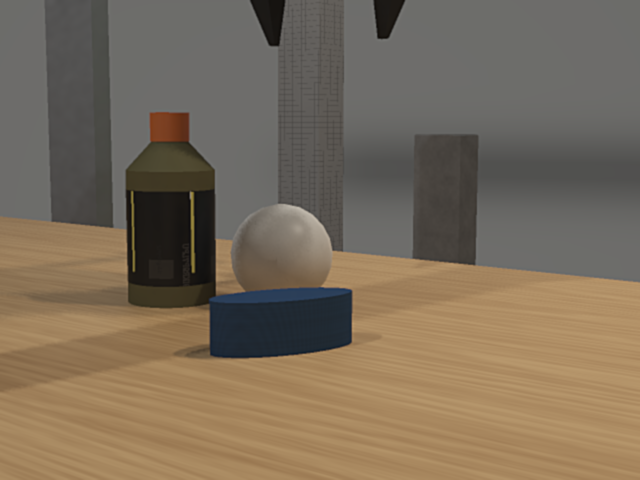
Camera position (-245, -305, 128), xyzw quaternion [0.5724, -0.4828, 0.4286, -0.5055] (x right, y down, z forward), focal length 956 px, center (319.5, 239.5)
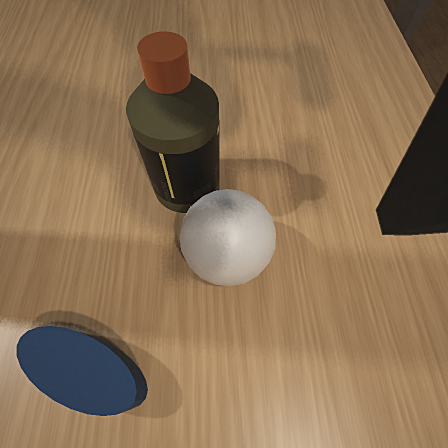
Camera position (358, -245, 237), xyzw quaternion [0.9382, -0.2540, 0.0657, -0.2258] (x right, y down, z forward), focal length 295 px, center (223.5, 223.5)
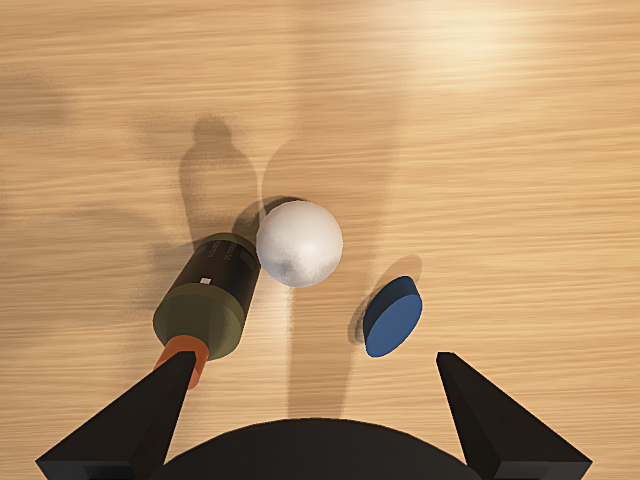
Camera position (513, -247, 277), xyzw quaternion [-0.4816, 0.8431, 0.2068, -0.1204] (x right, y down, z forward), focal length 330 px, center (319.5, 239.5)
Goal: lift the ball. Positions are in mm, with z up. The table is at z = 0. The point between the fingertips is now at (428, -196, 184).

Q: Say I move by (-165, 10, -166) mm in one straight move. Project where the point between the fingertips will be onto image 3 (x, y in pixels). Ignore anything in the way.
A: (389, 334)

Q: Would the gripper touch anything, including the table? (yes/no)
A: no

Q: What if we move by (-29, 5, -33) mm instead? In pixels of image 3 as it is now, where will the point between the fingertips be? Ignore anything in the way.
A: (336, 344)

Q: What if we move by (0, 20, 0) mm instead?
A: (273, 374)

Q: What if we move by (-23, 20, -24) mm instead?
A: (305, 362)

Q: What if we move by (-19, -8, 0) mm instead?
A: (357, 377)
